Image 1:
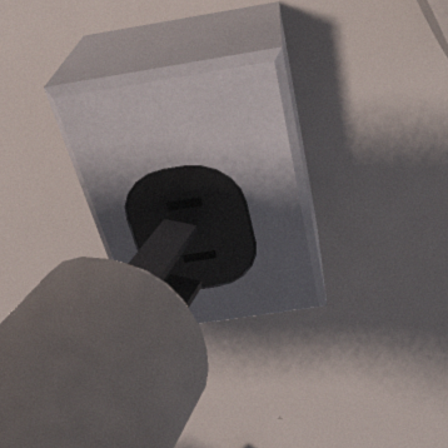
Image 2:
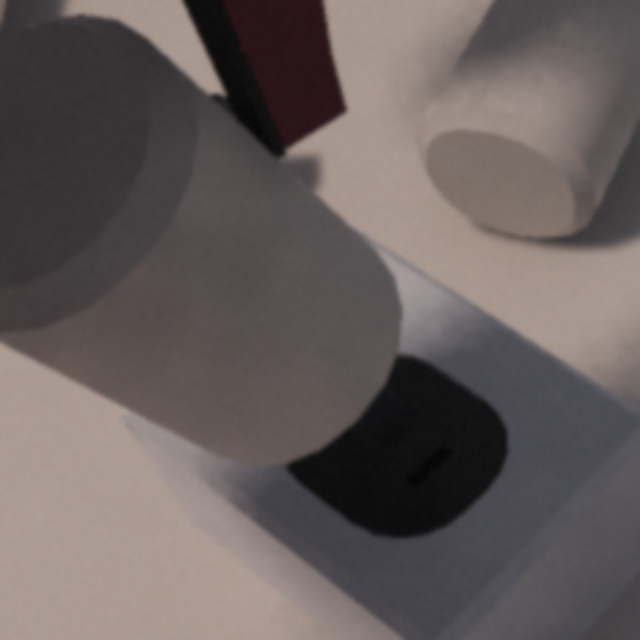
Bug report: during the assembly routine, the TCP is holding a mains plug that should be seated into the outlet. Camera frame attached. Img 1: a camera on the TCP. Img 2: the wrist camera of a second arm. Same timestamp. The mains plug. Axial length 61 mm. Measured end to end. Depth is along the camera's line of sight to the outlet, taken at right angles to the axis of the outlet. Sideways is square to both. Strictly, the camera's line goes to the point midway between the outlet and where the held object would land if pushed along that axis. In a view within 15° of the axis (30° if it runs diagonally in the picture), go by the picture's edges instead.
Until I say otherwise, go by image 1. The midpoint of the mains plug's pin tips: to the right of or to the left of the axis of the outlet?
Left

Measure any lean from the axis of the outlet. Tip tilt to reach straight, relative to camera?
5° away from the camera.

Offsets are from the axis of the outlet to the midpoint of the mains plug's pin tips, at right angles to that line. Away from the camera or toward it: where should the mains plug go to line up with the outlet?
Away from it

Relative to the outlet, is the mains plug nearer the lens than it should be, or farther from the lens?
Nearer

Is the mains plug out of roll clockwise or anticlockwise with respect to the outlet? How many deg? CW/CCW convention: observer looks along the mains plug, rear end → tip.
Clockwise, 10°

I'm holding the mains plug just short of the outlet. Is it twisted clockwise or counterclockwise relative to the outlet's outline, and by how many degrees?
Clockwise, 10 degrees.

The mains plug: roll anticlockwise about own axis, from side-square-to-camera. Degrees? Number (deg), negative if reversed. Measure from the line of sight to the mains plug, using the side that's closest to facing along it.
31
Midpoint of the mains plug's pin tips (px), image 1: (184, 252)
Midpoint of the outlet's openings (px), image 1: (192, 231)
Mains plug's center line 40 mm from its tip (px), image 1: (51, 438)
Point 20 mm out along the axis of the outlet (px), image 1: (180, 301)
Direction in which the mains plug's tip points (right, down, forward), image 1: [0.32, -0.48, 0.82]
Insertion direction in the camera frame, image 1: [-0.01, -0.49, 0.87]
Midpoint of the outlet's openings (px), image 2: (393, 441)
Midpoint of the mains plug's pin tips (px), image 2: (369, 400)
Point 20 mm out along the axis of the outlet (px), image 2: (356, 346)
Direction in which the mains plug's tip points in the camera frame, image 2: [0.29, 0.31, 0.91]
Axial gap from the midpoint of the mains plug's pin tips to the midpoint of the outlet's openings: 8.4 mm
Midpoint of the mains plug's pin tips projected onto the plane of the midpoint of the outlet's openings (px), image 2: (384, 437)
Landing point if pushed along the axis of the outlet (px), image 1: (189, 225)

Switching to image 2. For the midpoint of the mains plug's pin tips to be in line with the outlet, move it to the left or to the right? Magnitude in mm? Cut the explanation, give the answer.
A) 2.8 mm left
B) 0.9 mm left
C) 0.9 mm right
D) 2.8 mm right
C

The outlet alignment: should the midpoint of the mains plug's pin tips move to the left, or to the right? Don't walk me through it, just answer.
Right
